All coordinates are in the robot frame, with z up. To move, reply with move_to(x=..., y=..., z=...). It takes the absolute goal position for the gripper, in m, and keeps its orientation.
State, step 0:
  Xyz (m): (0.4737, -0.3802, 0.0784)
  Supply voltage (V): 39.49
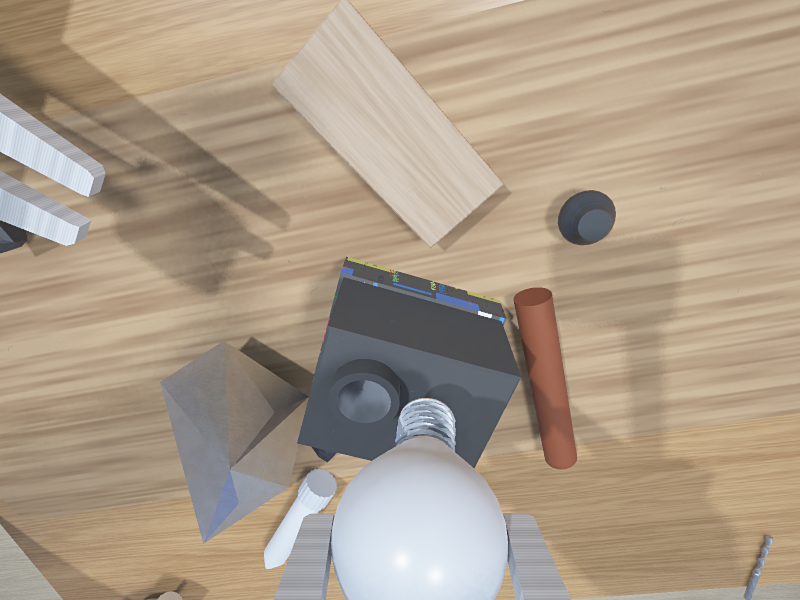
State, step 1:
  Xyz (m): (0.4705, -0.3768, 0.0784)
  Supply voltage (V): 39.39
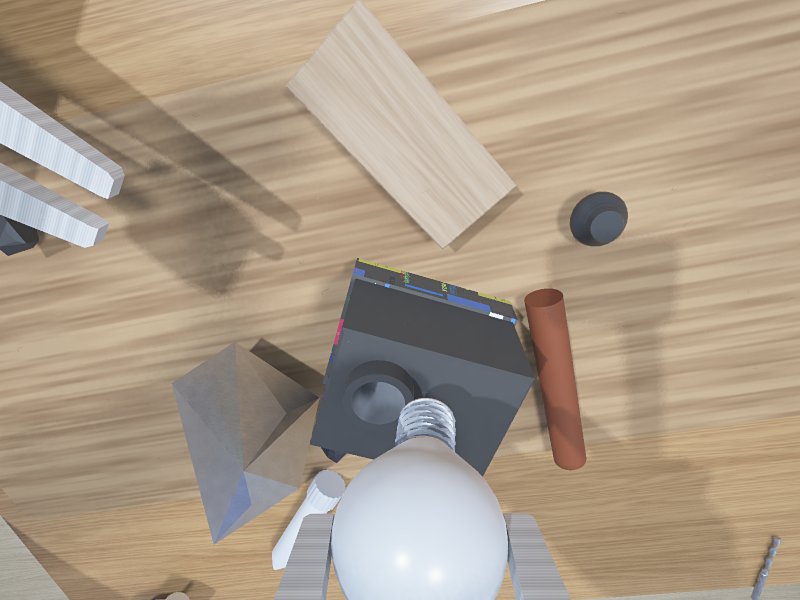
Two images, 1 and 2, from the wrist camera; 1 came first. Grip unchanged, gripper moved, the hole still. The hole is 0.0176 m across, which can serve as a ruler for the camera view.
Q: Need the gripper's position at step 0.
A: (0.4737, -0.3802, 0.0784)
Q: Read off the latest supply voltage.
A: 39.39 V
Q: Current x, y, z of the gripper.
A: (0.4705, -0.3768, 0.0784)
